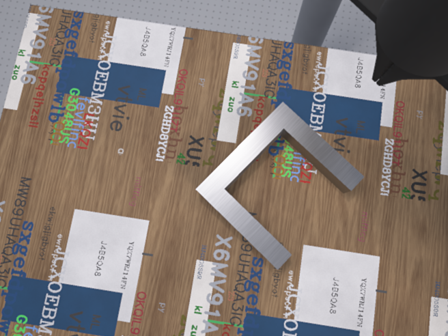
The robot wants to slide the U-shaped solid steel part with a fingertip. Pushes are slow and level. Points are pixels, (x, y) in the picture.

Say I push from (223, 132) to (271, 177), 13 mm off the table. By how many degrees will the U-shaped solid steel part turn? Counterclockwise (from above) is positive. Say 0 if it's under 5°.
0
